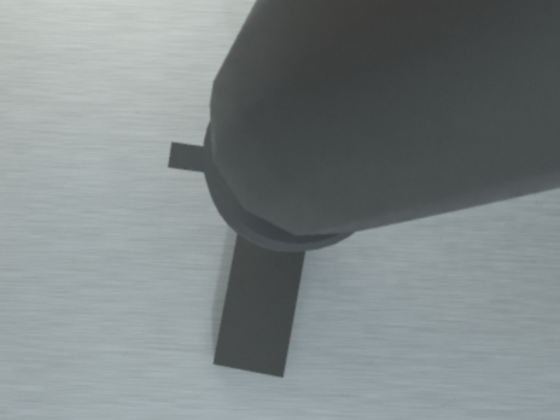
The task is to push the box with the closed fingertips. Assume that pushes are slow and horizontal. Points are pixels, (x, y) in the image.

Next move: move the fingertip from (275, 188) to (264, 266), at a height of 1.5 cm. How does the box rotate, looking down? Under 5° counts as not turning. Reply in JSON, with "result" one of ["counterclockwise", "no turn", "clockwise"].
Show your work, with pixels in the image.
In the image, it goes mostly down.
The center of mass is at (259, 301).
The push's line passes through the center of mass.
Pushing down, through the center of mass, slides it with almost no turn.
Answer: {"result": "no turn"}
